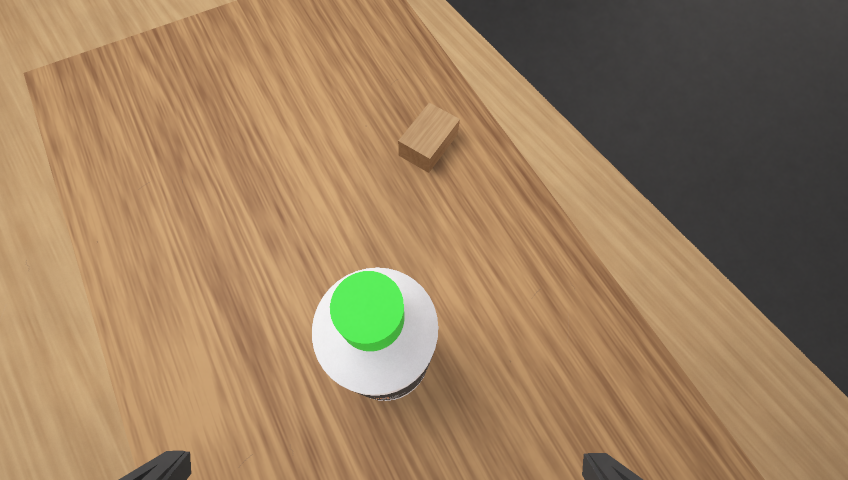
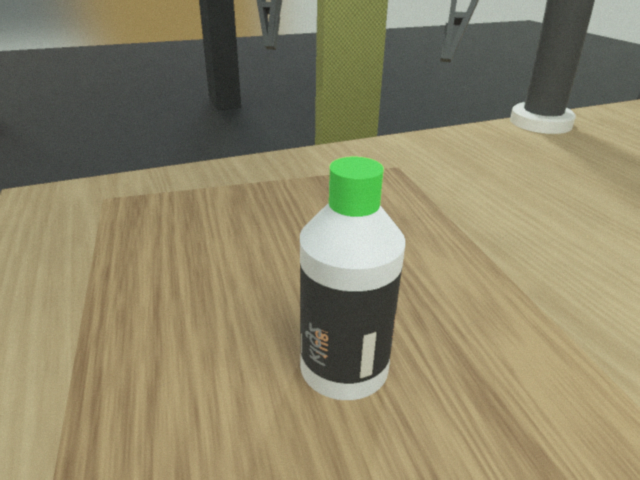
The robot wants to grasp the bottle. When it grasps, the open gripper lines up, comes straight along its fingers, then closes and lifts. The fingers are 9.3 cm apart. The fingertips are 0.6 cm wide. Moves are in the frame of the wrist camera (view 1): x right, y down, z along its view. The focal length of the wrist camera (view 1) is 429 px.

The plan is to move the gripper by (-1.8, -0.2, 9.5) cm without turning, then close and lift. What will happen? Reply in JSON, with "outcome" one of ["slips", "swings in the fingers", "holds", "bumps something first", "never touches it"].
{"outcome": "slips"}

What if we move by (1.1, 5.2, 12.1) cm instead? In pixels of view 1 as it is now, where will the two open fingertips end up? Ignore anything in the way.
(339, 441) and (518, 442)

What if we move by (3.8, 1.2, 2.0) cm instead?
(365, 465) and (689, 467)

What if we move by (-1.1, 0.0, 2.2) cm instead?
(194, 421) and (516, 424)
